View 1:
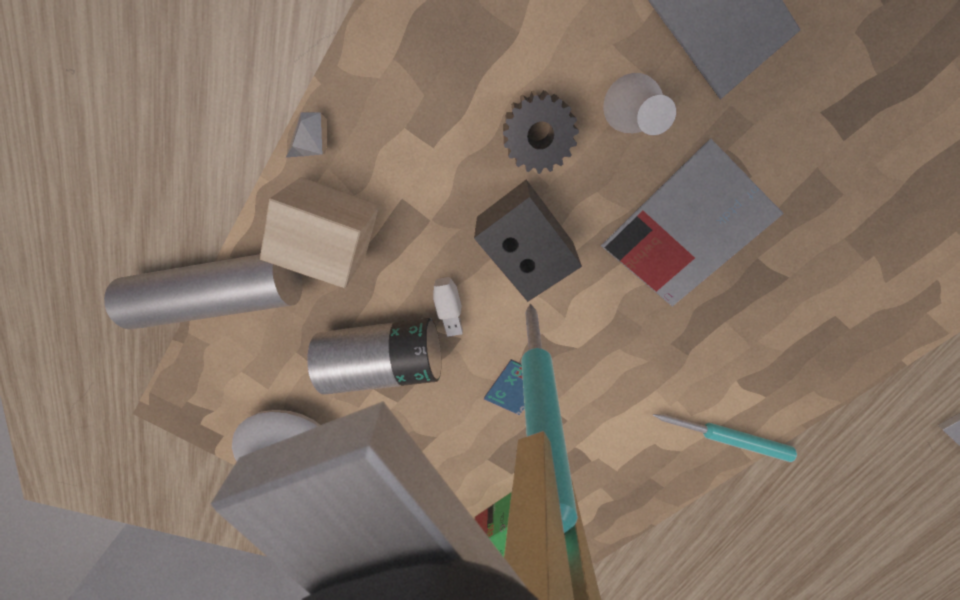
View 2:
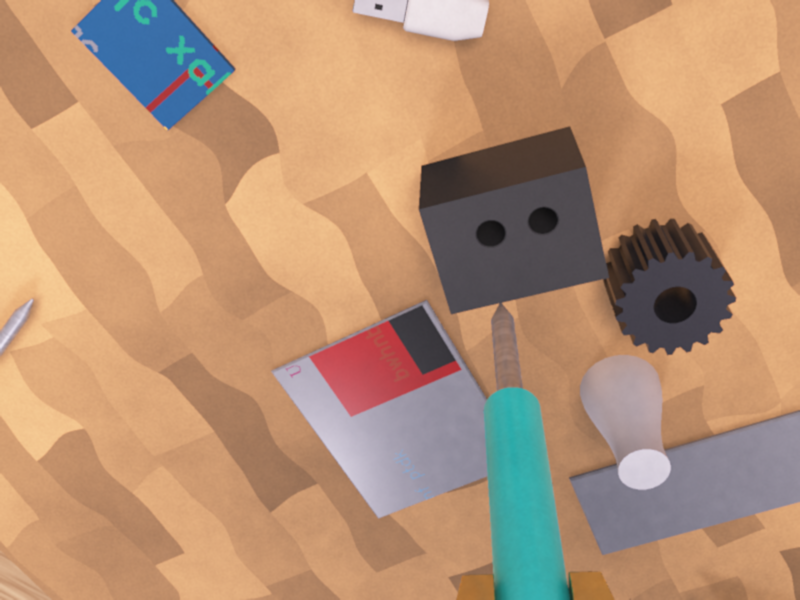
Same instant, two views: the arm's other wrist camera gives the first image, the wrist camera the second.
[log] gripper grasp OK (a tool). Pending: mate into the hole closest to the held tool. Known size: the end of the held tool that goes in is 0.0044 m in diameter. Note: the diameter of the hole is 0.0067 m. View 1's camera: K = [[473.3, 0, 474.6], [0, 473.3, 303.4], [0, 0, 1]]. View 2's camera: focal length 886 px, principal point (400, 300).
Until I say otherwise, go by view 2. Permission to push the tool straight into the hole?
Yes. It's lined up and straight, so guide it straight in.
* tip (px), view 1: (530, 304)
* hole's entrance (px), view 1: (527, 266)
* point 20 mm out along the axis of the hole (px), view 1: (529, 287)
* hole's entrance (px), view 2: (491, 234)
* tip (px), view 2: (500, 304)
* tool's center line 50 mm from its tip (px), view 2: (518, 469)
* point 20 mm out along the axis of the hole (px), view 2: (495, 273)
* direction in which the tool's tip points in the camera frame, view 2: [0.05, -0.49, 0.87]
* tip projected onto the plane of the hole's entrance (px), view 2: (492, 232)
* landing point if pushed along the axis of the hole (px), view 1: (526, 266)
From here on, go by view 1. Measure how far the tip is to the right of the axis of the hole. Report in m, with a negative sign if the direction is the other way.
-0.001
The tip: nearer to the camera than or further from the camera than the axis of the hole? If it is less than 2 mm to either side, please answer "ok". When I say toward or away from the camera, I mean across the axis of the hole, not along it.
ok
